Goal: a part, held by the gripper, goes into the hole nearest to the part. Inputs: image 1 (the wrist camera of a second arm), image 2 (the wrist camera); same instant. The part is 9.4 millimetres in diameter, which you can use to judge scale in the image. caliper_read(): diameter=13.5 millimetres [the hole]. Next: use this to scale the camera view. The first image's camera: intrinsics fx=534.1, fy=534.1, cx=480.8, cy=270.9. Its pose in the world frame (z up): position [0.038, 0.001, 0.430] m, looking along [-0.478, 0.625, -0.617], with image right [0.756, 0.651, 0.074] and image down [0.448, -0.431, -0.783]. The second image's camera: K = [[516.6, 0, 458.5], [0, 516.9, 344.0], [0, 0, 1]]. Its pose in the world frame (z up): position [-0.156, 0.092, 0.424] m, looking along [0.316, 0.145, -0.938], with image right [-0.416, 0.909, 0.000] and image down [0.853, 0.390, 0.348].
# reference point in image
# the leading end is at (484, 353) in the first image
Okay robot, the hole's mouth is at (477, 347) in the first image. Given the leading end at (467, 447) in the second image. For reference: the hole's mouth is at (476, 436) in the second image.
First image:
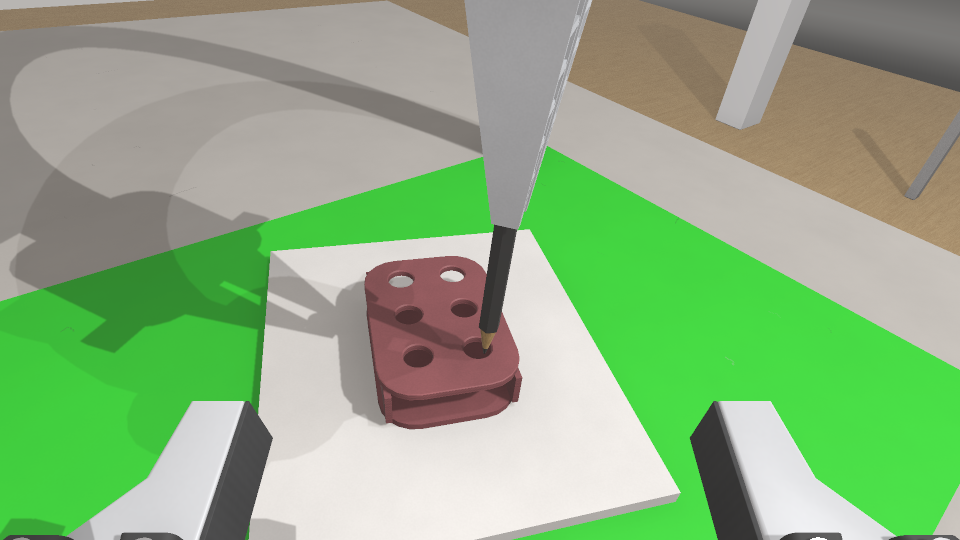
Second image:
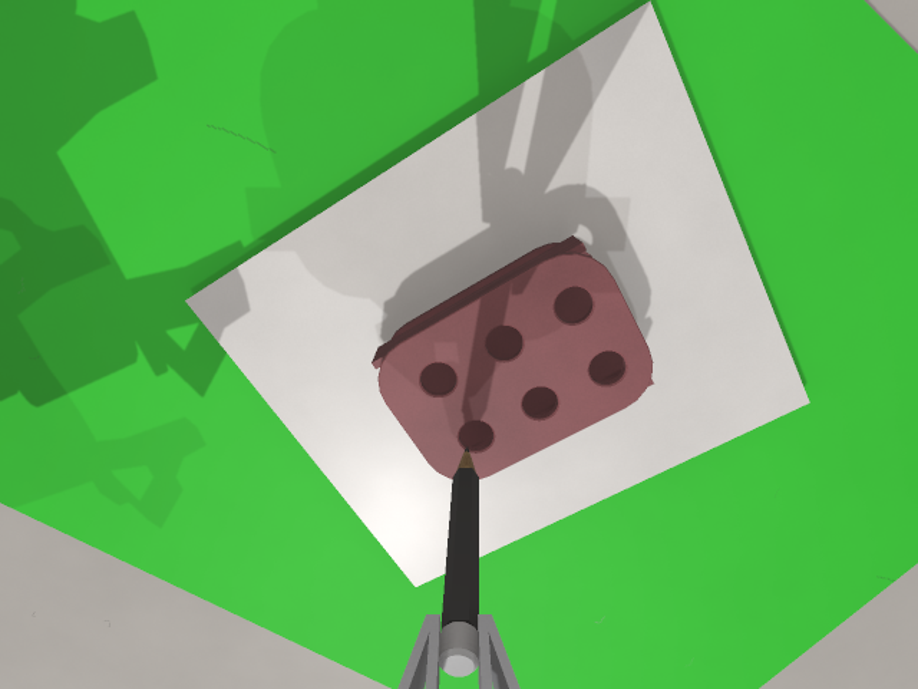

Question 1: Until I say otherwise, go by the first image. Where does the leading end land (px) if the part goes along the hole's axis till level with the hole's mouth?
(484, 354)
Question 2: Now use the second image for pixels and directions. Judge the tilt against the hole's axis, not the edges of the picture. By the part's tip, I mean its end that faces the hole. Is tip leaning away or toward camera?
toward
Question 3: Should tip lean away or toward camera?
away
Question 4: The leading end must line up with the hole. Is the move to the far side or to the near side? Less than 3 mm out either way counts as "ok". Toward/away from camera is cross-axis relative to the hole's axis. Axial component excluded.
near side
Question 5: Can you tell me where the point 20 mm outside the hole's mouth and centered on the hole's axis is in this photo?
(478, 466)
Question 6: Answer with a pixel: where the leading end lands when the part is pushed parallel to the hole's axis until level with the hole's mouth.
(466, 446)
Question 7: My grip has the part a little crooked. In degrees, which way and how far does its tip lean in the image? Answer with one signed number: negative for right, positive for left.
-2°
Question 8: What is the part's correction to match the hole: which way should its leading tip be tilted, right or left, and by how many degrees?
Left, 2 degrees
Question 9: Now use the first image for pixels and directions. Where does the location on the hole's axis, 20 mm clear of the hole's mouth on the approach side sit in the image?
(480, 315)
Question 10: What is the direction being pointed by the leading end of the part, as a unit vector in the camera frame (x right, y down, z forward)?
[-0.11, 0.75, 0.65]
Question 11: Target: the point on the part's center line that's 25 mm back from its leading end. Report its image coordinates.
(490, 315)
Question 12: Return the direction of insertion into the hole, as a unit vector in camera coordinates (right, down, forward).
[-0.07, 0.78, 0.62]
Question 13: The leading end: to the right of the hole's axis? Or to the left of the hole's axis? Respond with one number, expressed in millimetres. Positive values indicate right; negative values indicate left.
3.5
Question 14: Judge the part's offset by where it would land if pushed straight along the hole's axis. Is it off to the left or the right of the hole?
right
